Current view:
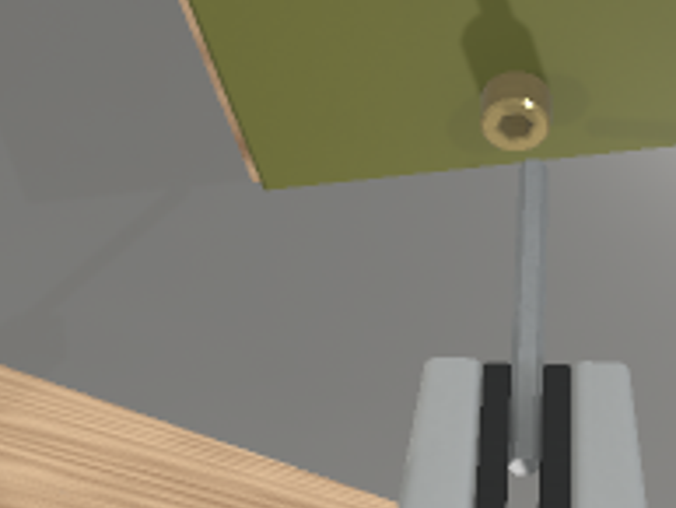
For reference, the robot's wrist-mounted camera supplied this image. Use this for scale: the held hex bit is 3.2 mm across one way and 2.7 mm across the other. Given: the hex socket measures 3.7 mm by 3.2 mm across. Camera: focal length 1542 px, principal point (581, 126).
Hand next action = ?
Turn the held hex bit 11° counterclockwise, as seen from its back end. Move the held hex bit 0.0021 m left and 0.0035 m towards the camera. Then slide it straight in.
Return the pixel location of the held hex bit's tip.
(533, 167)
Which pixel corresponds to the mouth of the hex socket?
(515, 127)
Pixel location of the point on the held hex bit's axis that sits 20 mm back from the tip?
(528, 311)
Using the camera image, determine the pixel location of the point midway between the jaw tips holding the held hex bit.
(526, 400)
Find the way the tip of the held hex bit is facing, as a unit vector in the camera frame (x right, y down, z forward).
[0.00, -0.67, 0.74]
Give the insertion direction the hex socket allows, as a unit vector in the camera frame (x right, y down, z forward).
[0.00, -0.67, 0.74]
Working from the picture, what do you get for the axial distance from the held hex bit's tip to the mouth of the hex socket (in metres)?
0.0023
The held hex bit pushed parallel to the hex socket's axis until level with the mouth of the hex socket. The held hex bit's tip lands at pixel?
(534, 153)
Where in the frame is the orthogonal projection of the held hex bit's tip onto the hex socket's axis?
(514, 142)
